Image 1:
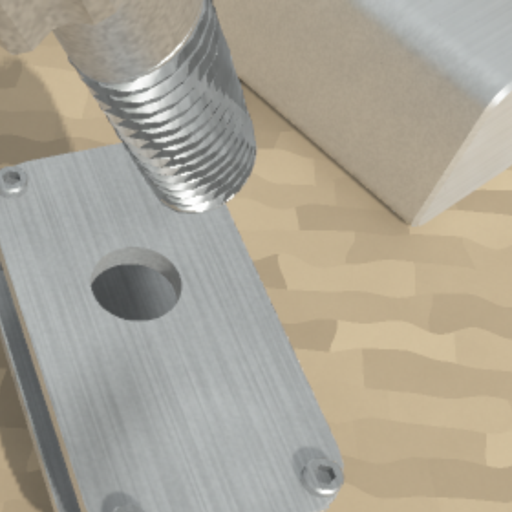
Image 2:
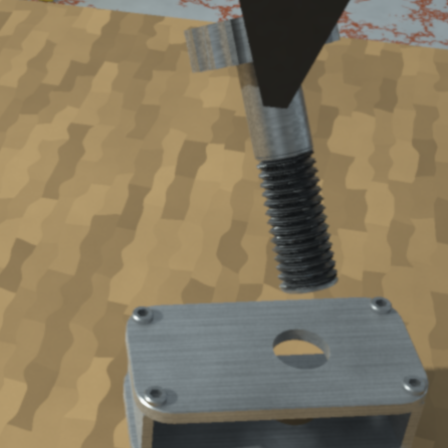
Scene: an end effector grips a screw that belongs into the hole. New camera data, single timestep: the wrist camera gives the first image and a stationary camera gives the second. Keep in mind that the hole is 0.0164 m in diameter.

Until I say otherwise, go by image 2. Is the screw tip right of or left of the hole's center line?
left
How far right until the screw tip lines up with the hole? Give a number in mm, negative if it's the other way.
1.0
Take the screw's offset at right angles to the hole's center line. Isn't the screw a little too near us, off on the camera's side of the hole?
Yes
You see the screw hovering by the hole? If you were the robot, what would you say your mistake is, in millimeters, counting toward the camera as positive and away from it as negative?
+5.2 mm
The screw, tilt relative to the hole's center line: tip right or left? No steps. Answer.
right
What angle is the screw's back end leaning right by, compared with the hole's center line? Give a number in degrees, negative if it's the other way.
-20
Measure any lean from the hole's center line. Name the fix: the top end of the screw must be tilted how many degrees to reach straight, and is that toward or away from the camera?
25 degrees toward the camera
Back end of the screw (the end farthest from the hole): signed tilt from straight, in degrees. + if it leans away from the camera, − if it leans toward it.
25°
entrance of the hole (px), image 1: (136, 283)
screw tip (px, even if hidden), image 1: (202, 162)
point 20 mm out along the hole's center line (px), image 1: (156, 199)
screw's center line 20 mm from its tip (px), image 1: (169, 91)
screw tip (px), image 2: (309, 285)
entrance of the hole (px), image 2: (301, 348)
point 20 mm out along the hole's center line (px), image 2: (311, 298)
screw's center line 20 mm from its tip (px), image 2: (295, 214)
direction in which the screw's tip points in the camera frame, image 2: [0.23, 0.96, 0.16]
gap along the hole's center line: 28.8 mm
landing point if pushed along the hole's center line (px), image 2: (295, 360)
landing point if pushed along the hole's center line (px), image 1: (165, 290)
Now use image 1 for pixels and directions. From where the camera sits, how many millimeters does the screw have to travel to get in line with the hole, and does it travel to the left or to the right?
5.3 mm, to the left
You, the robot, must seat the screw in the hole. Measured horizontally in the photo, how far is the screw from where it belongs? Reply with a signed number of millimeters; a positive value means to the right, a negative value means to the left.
+5.3 mm
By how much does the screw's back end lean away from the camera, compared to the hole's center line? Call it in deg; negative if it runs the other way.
-26
